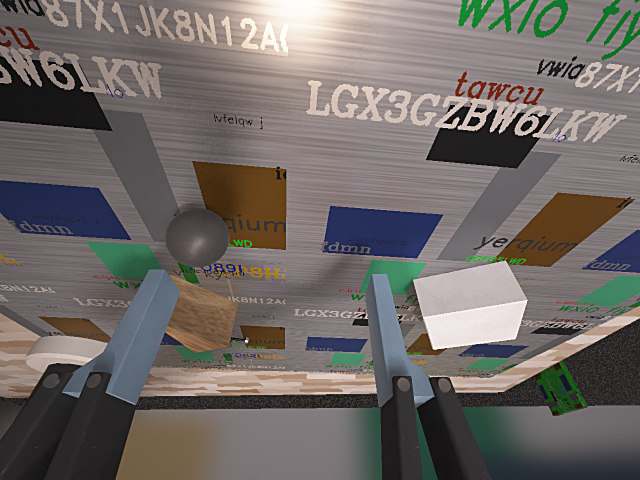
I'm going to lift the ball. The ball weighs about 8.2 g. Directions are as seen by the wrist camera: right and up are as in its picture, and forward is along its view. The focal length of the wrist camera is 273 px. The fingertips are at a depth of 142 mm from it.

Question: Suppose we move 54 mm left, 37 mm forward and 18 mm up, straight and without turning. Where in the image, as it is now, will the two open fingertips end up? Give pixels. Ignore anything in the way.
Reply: (119, 244) and (275, 248)

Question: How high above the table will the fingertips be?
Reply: -8 mm

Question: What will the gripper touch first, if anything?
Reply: The table
